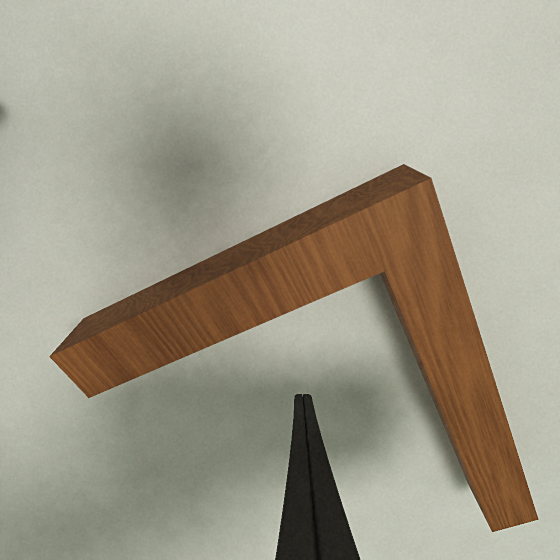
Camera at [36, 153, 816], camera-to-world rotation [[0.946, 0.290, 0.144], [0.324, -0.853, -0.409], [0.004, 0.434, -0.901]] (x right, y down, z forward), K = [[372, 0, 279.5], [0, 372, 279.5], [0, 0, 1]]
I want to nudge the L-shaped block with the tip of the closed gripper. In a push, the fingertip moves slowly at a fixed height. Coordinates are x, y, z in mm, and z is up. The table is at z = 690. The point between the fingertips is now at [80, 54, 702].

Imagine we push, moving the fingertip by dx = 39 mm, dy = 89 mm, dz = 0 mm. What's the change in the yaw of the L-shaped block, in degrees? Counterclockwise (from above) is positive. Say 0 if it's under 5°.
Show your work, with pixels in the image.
The push goes from [302, 397] to [514, 225].
In the image, it goes mostly right.
The center of mass is at [364, 347].
The push's line passes through the center of mass.
Pushing right, through the center of mass, slides it with almost no turn.
Answer: 0

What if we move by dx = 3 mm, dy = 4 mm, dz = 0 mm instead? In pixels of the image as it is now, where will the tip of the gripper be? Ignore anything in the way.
[313, 393]
